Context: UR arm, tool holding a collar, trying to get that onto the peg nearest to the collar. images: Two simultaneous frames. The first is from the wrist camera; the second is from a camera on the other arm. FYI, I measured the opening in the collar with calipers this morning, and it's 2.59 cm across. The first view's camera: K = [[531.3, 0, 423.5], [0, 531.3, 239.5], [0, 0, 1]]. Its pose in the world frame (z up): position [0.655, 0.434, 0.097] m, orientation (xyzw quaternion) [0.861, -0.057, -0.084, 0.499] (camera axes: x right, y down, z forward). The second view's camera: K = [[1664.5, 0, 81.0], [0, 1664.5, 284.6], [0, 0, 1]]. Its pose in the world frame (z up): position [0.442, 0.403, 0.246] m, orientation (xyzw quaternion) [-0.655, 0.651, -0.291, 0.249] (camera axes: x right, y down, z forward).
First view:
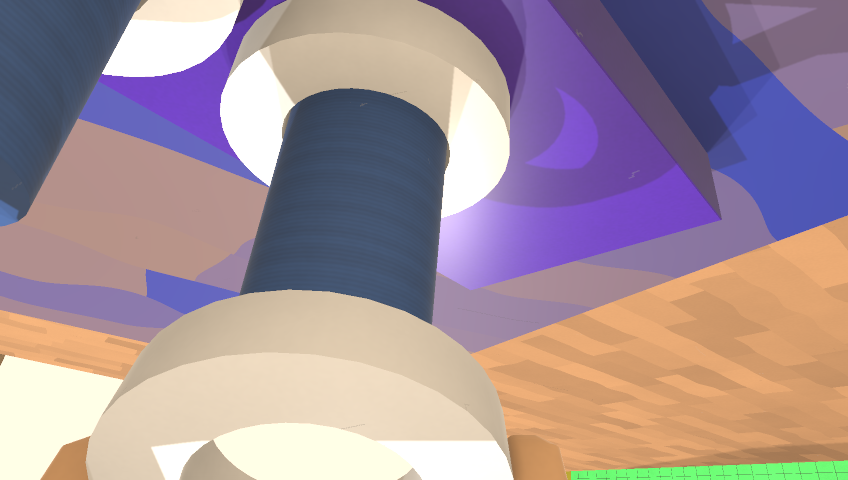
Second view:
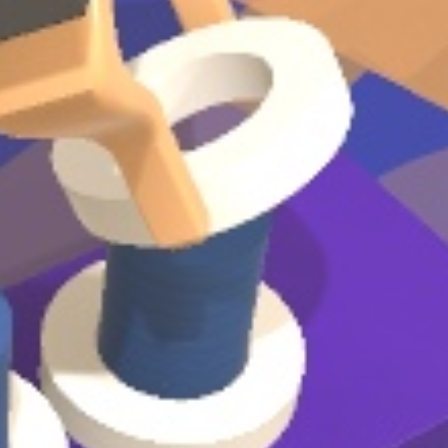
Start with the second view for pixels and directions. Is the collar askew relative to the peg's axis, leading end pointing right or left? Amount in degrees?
28° right
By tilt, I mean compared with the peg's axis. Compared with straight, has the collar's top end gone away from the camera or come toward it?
Away
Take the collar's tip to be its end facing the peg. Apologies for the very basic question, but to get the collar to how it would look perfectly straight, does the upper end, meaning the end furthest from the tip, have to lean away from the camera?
No
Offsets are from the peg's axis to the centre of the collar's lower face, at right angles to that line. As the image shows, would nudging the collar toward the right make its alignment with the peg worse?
Yes
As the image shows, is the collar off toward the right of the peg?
Yes
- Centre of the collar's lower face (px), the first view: (319, 433)
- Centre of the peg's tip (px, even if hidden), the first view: (333, 333)
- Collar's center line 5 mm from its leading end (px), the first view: (311, 471)
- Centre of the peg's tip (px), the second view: (191, 208)
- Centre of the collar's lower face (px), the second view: (210, 151)
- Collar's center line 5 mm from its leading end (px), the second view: (198, 124)
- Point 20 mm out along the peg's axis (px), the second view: (205, 106)
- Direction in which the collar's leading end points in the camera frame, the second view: [0.40, 0.75, 0.53]
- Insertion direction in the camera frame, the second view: [-0.06, 0.71, 0.71]
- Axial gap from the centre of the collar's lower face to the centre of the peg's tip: 11.8 mm
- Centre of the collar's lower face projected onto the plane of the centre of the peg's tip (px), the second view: (201, 210)
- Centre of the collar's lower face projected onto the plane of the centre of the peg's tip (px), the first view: (336, 337)
